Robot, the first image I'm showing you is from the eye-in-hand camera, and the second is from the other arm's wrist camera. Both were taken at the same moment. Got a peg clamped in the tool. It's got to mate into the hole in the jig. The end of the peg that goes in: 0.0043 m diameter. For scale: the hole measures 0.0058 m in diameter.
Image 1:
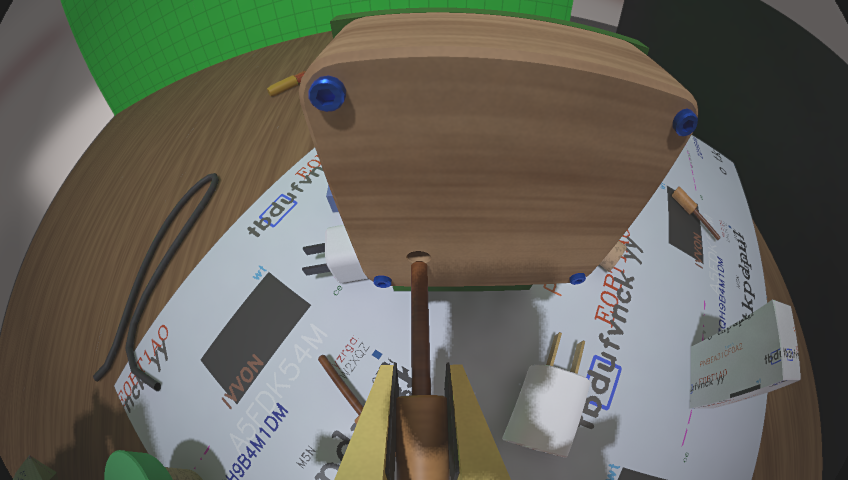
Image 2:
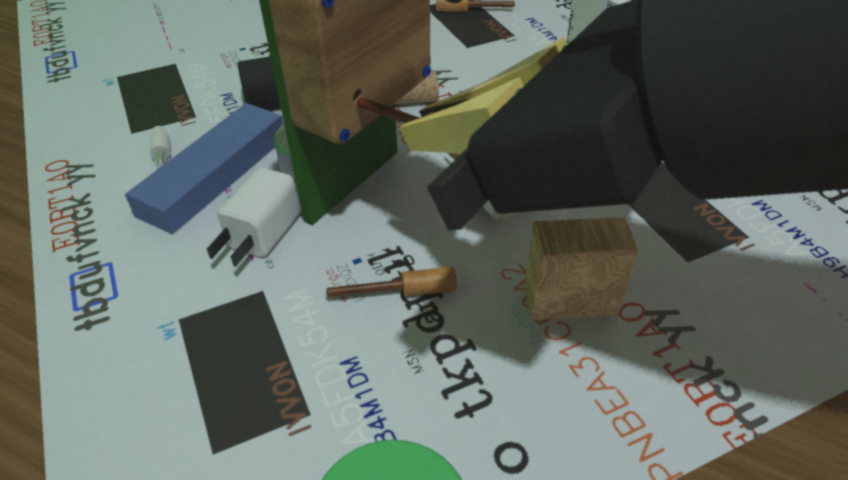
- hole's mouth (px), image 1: (418, 257)
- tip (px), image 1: (419, 263)
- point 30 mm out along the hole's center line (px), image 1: (415, 378)
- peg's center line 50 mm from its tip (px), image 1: (422, 469)
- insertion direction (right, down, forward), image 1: [0.02, -0.83, 0.56]
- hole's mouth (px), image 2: (357, 96)
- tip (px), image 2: (358, 101)
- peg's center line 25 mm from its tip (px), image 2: (408, 119)
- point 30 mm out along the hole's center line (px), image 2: (417, 119)
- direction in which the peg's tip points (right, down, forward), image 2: [-0.84, -0.37, 0.39]
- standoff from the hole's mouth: 0 mm
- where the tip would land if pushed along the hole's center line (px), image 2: (358, 101)
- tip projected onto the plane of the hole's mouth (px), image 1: (419, 262)

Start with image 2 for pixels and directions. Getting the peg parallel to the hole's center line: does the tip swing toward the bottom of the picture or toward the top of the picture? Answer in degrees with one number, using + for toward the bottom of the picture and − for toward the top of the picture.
-2

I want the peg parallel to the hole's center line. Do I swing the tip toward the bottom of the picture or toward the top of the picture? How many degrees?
up, 2 degrees

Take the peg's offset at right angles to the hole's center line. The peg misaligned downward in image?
Yes

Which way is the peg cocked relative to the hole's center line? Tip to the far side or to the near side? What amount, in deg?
near side, 1 degree

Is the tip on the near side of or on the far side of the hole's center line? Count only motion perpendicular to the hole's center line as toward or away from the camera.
far side

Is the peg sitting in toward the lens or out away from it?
out
